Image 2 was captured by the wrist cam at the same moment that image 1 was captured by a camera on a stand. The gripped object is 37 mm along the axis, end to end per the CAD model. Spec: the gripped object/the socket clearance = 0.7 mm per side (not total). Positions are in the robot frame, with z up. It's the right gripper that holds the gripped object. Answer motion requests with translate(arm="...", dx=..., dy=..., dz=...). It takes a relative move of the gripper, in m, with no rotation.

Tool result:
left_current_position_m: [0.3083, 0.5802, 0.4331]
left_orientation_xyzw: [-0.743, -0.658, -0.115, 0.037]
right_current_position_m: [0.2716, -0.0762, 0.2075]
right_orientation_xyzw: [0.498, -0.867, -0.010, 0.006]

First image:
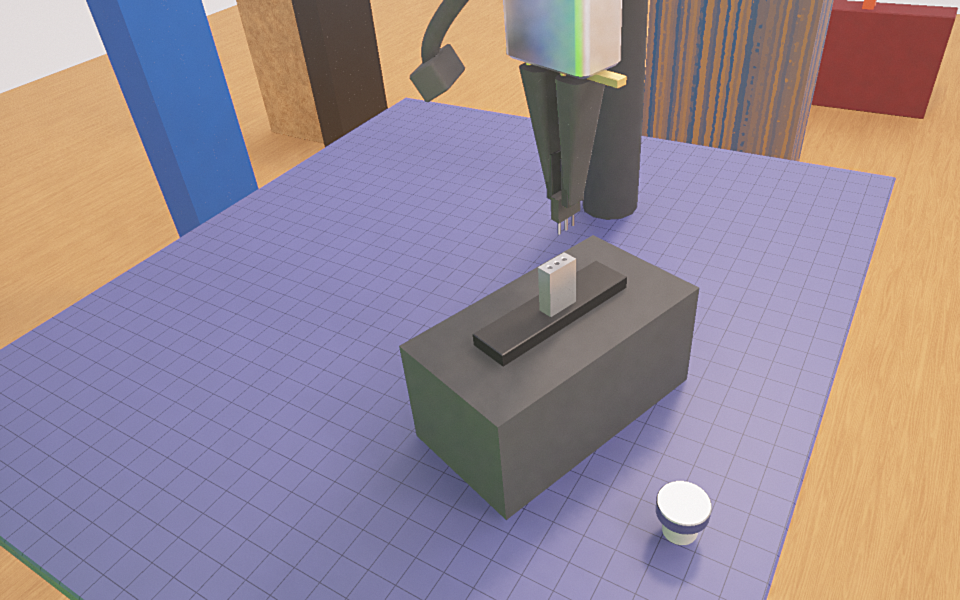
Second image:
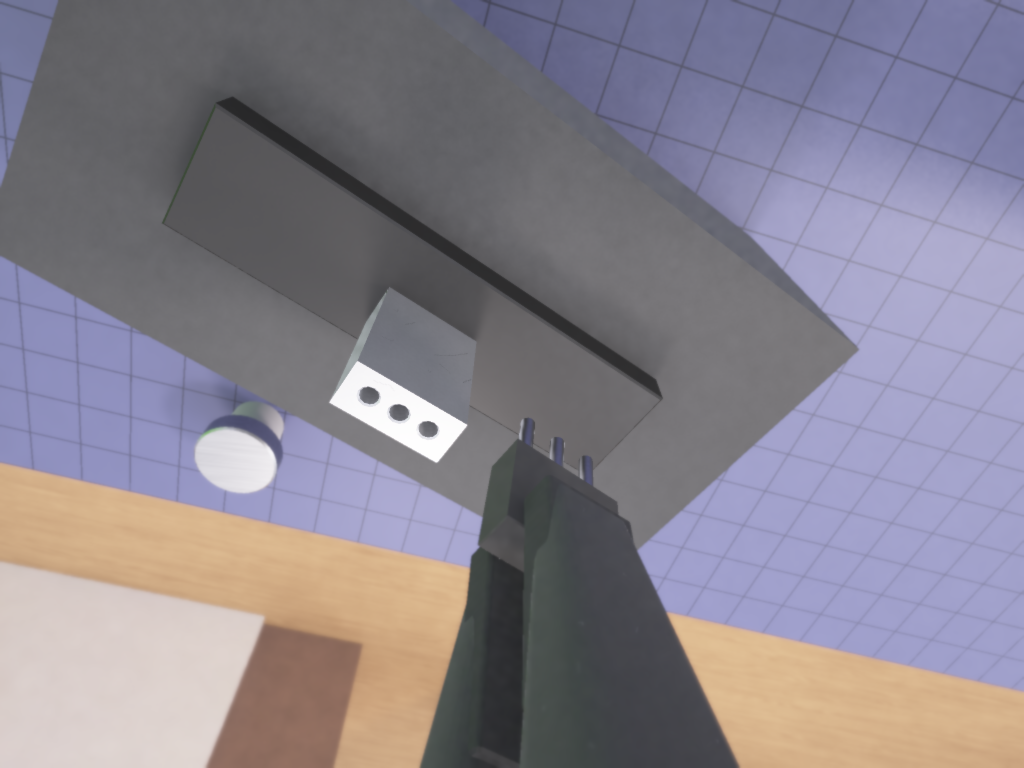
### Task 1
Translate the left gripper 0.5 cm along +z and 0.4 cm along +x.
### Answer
translate(arm="left", dx=0.0040, dy=0.0000, dz=0.0050)

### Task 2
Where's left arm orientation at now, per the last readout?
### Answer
[-0.743, -0.658, -0.115, 0.037]
